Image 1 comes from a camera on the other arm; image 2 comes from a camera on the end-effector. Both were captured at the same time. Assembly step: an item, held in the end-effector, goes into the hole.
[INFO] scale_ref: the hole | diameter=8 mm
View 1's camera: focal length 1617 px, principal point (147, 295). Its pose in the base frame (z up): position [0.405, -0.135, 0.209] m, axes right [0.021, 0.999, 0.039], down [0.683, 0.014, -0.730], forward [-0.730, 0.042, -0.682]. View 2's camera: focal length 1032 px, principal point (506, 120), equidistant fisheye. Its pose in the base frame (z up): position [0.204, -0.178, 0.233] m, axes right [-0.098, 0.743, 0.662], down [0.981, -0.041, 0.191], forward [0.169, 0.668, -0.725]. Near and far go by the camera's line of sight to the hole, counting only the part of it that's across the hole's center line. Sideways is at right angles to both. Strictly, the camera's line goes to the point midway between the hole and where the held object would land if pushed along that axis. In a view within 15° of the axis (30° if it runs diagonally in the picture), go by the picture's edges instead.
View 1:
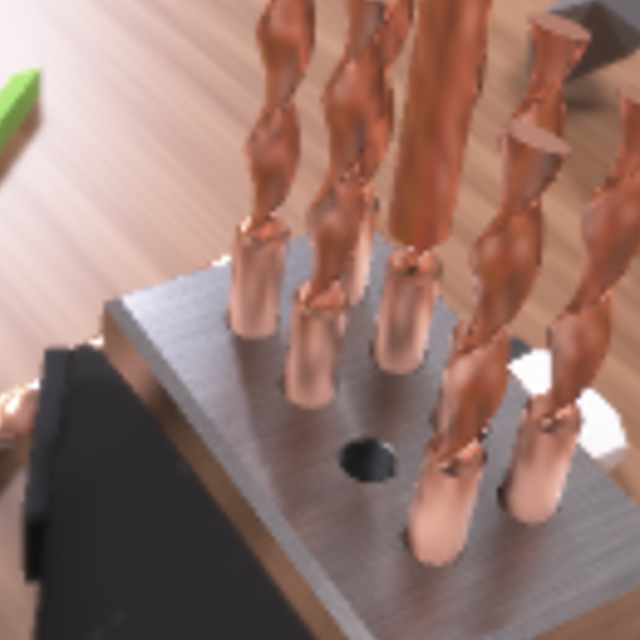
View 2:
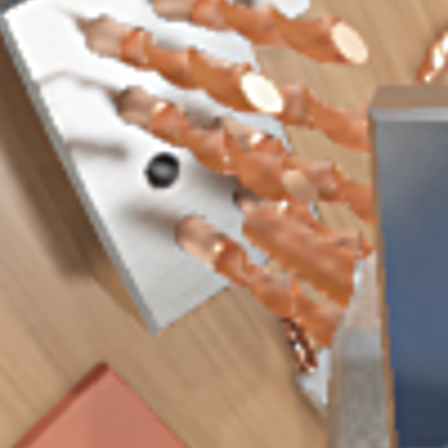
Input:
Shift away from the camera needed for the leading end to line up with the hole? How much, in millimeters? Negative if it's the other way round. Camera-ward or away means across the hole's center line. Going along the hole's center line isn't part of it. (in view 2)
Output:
-0.3
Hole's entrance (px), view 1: (368, 459)
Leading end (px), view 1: (417, 232)
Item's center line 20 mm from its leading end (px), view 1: (439, 101)
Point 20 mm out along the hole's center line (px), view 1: (388, 359)
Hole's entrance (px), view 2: (163, 171)
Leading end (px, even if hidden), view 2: (259, 224)
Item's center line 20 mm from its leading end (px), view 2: (316, 260)
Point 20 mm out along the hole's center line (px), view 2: (203, 195)
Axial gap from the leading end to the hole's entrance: 41.7 mm
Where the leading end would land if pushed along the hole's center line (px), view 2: (165, 169)
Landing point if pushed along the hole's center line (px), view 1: (372, 457)
